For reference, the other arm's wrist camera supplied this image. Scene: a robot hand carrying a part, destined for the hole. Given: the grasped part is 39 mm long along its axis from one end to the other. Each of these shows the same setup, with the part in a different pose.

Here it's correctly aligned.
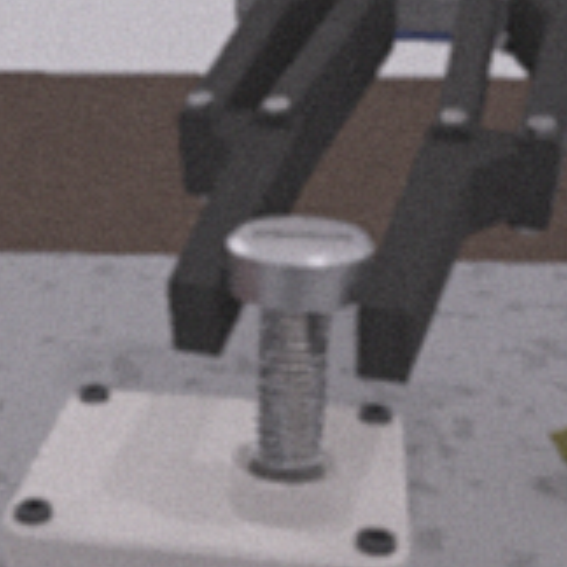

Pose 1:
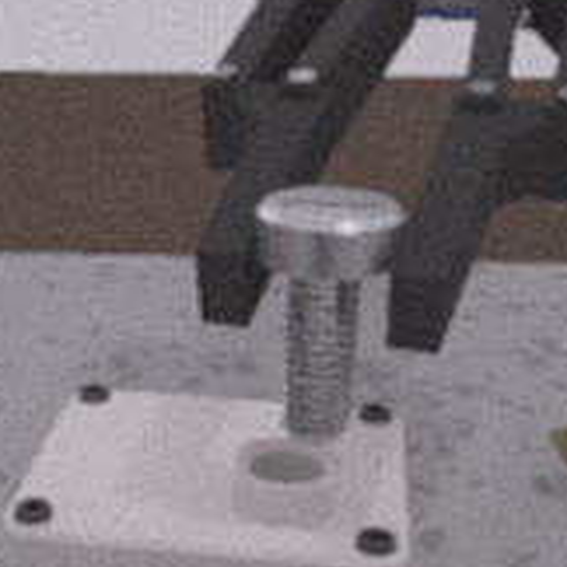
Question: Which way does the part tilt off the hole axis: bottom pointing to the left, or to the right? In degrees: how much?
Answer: 0.0 degrees

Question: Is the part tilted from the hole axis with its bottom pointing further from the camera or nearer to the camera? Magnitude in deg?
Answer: 0.0 degrees
